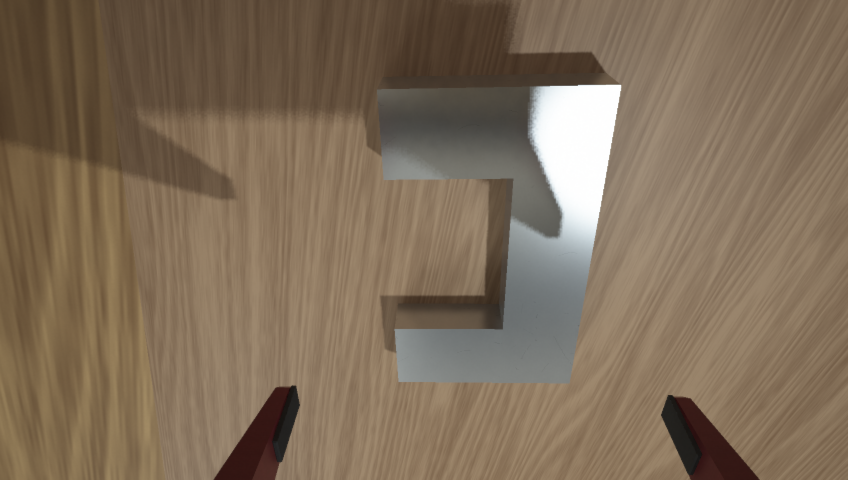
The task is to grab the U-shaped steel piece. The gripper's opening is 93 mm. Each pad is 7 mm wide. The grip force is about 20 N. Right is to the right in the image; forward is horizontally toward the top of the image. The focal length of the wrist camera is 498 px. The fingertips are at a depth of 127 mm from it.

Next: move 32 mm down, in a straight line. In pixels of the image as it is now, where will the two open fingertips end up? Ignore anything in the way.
(324, 314) and (624, 320)

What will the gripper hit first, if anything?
Nothing

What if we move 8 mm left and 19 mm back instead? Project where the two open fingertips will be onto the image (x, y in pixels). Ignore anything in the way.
(277, 441) and (615, 451)

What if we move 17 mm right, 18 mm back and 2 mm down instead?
(369, 437) and (708, 447)

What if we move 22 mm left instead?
(213, 392) and (575, 402)

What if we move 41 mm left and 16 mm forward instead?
(122, 343) and (505, 352)

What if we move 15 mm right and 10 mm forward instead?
(351, 368) and (735, 377)

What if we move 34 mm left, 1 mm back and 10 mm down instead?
(186, 364) and (521, 372)
